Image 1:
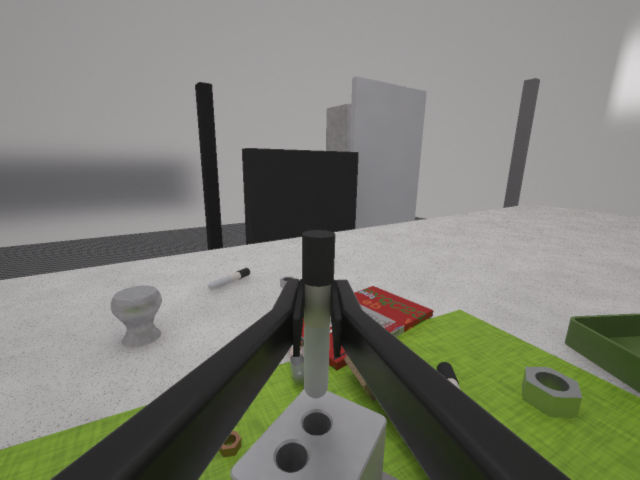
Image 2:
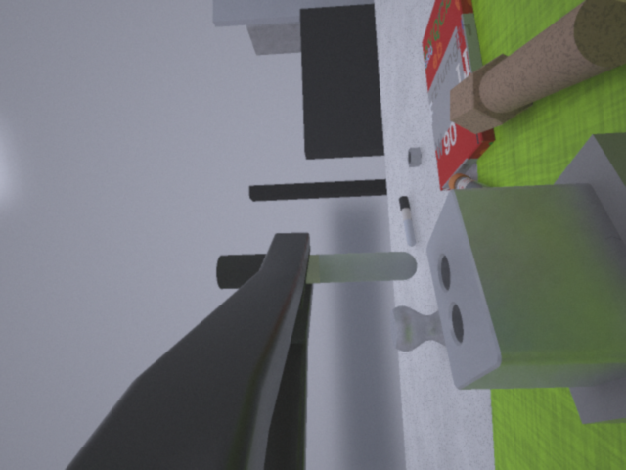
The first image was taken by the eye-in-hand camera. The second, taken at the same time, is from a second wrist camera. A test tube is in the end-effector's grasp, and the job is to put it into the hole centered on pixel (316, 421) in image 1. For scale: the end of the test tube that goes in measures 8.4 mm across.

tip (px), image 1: (315, 394)
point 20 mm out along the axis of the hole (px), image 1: (317, 370)
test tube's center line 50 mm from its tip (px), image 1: (318, 257)
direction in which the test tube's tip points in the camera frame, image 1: [-0.02, 0.97, 0.25]
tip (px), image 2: (416, 265)
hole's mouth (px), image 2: (443, 272)
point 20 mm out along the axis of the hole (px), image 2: (371, 275)
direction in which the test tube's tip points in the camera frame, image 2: [1.00, -0.04, -0.04]
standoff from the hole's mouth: 6.2 mm
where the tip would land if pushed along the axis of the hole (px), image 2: (438, 264)
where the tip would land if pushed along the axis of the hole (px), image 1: (315, 409)
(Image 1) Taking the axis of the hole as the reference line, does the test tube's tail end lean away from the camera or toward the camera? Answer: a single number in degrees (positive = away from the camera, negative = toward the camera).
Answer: 0
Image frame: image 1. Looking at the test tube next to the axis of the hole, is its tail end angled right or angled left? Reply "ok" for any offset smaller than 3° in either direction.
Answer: ok
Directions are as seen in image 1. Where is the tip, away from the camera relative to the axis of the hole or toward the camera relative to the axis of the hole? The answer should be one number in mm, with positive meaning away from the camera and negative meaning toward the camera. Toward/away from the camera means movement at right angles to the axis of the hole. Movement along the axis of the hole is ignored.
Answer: 5.1
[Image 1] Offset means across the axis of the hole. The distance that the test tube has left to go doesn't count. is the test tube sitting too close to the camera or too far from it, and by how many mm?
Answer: too far from the camera, 5.1 mm
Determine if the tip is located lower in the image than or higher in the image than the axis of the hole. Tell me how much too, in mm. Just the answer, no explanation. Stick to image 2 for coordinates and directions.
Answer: higher, 2.4 mm
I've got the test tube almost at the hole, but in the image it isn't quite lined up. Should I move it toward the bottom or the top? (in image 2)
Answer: bottom
